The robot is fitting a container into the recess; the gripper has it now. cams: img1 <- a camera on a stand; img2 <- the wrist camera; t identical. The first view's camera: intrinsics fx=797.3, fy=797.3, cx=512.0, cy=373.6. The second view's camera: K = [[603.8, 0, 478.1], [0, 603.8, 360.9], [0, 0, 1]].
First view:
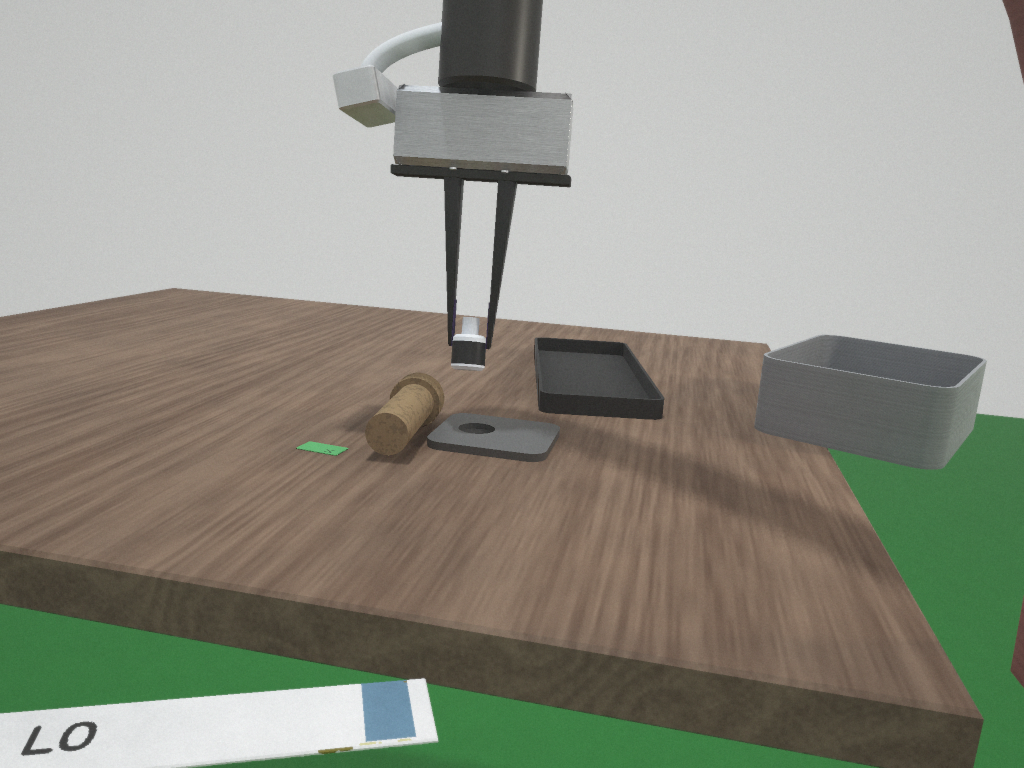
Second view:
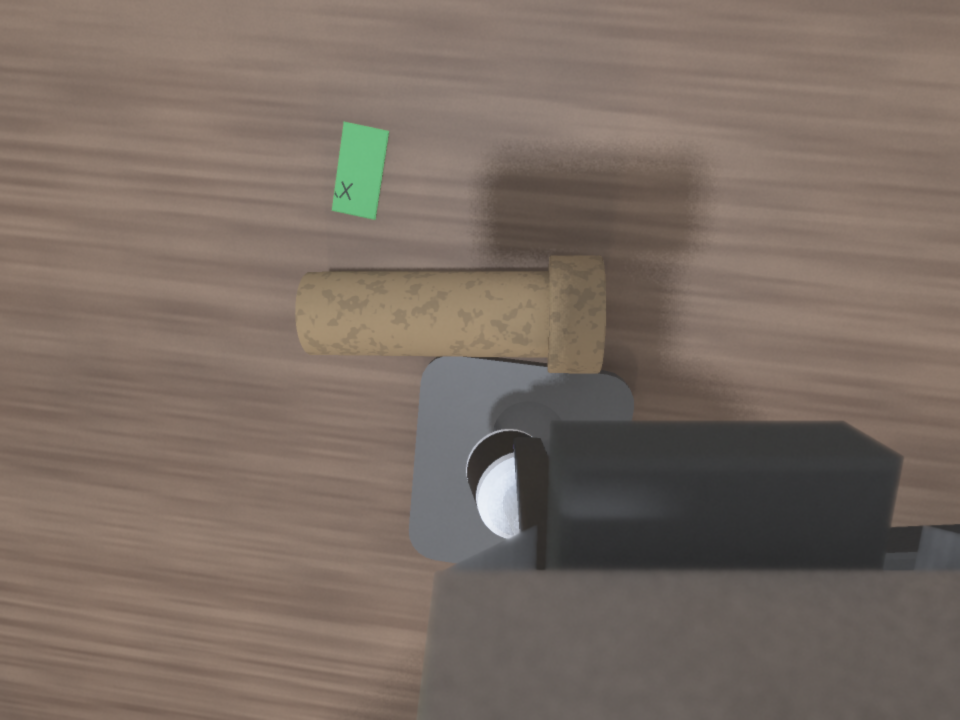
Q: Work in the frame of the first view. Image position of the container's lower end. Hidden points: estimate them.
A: (467, 370)
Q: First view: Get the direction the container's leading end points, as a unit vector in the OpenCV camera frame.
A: [-0.07, 1.00, -0.04]
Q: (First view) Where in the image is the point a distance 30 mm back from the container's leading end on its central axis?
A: (470, 326)
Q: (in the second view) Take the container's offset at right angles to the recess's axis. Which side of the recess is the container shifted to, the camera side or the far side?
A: The camera side, 7.1 mm.
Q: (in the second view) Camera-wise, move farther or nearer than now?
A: Farther
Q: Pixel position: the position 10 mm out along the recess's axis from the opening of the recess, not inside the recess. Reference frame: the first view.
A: (477, 414)
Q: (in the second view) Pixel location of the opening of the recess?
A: (529, 436)
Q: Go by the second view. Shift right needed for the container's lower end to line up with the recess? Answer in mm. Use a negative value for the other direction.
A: 6.8
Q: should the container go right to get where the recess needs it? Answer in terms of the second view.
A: yes
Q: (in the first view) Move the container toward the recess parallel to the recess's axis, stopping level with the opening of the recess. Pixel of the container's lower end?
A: (464, 429)
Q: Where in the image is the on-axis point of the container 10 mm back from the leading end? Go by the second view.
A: (512, 479)
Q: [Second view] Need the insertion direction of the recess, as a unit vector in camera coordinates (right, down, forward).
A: [0.10, -0.25, 0.96]
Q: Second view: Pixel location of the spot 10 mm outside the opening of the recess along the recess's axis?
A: (528, 446)
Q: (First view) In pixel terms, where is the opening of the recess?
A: (476, 428)
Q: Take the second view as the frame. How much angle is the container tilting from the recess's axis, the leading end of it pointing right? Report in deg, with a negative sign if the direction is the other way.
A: -15
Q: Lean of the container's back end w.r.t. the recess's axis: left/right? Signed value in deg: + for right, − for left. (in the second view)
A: 15
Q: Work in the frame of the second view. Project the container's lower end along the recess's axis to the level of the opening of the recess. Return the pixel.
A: (511, 415)
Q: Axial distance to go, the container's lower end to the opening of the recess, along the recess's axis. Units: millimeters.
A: 42.4 mm
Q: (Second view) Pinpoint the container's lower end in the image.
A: (504, 464)
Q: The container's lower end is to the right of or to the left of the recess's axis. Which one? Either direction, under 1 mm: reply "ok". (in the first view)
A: Left
